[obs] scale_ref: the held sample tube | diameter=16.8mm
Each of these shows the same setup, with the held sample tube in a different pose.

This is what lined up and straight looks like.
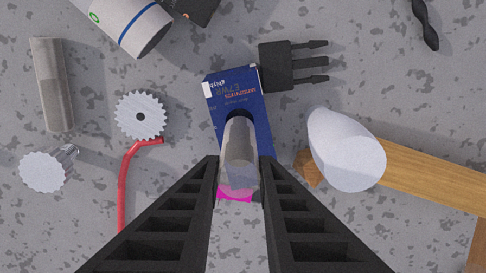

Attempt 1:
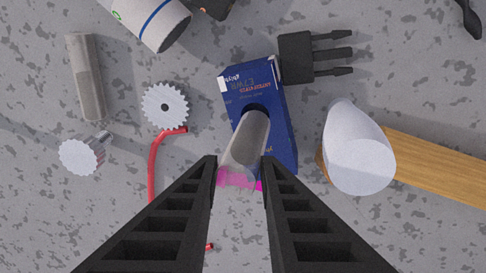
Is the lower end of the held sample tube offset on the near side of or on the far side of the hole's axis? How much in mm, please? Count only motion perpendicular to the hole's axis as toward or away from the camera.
2 mm to the near side
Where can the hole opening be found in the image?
x=254, y=116
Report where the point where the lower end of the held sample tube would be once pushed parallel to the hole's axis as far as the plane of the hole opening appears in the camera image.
x=258, y=113
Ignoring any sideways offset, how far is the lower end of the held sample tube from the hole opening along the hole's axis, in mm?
17 mm
